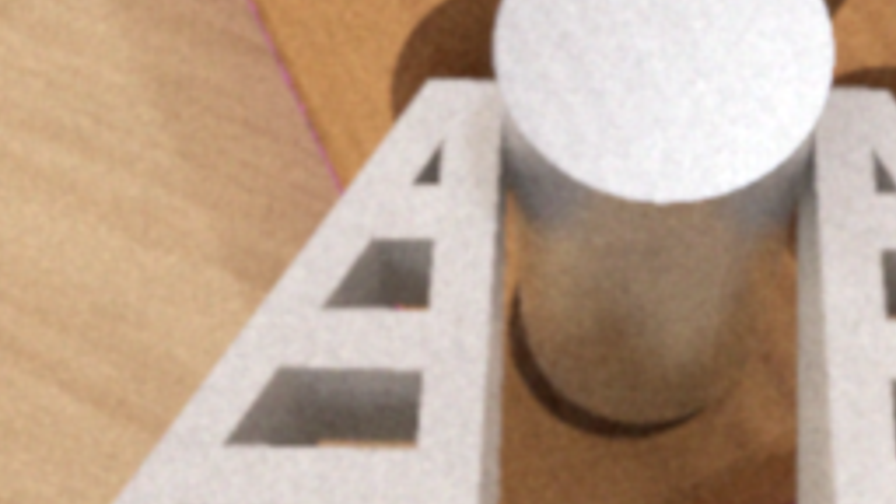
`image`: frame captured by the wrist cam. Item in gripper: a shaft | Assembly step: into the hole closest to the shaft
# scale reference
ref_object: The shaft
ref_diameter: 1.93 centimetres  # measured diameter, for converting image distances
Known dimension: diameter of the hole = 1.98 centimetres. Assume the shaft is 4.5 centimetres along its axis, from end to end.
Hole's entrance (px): [626, 319]
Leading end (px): [642, 306]
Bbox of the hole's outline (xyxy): [508, 204, 747, 438]
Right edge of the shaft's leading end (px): [762, 307]
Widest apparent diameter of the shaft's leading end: 240 px
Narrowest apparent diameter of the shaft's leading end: 226 px
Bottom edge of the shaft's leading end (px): [643, 422]
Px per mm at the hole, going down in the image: 11.9
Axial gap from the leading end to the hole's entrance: 2.2 mm
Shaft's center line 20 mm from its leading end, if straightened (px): [599, 233]
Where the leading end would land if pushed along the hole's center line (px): [646, 312]
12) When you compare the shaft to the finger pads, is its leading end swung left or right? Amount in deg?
0 deg
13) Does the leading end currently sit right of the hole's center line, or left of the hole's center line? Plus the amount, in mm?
1.7 mm right
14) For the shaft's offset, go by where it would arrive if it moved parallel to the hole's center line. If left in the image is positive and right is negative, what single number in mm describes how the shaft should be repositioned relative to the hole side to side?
+1.7 mm
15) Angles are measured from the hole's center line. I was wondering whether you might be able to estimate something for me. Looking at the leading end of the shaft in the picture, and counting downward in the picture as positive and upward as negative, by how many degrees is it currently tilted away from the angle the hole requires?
+4°
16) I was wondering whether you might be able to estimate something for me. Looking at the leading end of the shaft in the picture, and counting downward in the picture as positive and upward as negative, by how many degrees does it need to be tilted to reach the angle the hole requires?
-4°
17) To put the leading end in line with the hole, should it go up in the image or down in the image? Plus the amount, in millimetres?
0.4 mm down
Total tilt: 11 deg
